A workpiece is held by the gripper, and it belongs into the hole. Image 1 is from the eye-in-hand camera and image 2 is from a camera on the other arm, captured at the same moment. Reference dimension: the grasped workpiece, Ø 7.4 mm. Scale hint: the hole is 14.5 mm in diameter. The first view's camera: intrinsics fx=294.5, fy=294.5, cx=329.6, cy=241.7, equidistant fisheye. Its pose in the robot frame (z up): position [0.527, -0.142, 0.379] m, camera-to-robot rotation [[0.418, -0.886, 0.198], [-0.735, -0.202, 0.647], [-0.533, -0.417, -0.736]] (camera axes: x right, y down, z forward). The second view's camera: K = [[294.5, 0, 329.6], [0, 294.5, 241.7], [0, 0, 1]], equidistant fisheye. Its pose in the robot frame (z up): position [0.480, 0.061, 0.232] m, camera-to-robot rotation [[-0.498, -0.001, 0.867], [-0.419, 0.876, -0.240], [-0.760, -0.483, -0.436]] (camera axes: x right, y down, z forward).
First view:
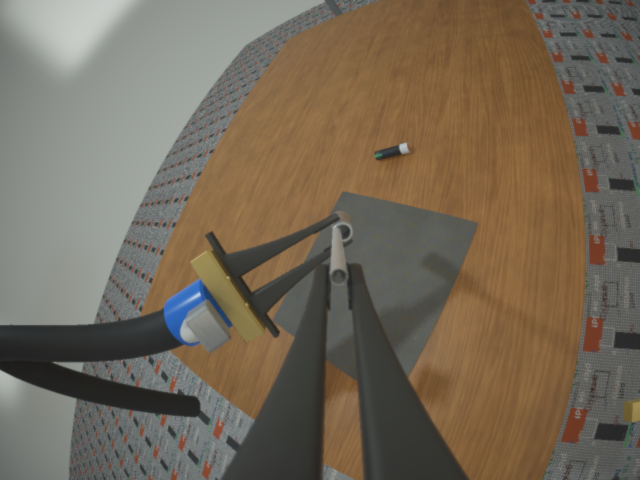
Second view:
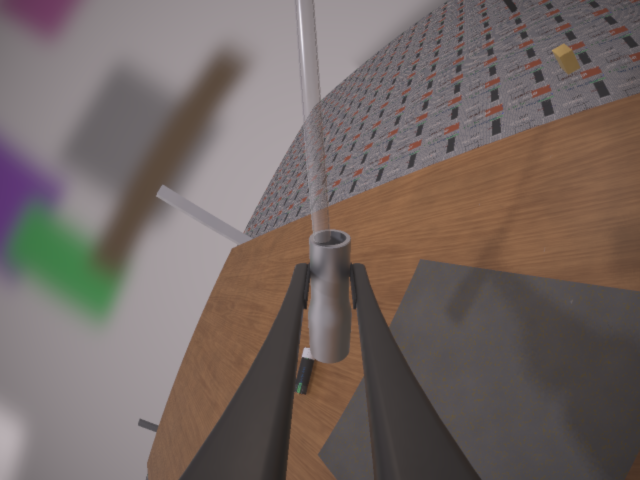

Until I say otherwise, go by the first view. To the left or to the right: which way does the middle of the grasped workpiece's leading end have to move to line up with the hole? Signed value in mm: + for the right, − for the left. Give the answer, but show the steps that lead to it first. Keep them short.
Tip at [336, 231], hole at [342, 232]
Gap along the axis ≈ 1.6 mm
Pushed straight in, it lands at [336, 231]
Its miss has a component of 6.2 px to the left
Scale that way ≈ 1.08 px/mm
Offset = 6.2 / 1.08 = 5.7 mm
Answer: 5.7
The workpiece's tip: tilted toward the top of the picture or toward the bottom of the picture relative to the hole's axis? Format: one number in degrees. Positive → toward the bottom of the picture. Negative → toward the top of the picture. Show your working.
Tip at [336, 231]
50 mm back along its center line: [337, 239]
If it were straight, that would be at [338, 244]
The difference has a component of 4.3 px toward the top of the picture
At about 1.29 px/mm, that's 4.3 / 1.29 = 3.3 mm
Its tail end leans asin(3.3 / 50) = 4° that way, so its tip points toward the bottom of the picture
Answer: 4
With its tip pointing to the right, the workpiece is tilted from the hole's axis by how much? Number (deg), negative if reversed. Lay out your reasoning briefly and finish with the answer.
Tip at [336, 231]
50 mm back along its center line: [337, 239]
If it were straight, that would be at [338, 244]
The difference has a component of 1.1 px to the left
At about 1.32 px/mm, that's 1.1 / 1.32 = 0.8 mm
Its tail end leans asin(0.8 / 50) = 1° that way, so its tip points to the right
Answer: 1
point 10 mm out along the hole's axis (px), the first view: [343, 234]
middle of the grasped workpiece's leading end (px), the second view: [322, 239]
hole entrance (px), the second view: [330, 237]
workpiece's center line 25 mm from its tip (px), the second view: [317, 182]
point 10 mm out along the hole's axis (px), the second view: [330, 216]
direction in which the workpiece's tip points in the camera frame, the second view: [0.06, 0.90, 0.43]
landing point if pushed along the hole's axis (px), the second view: [322, 242]
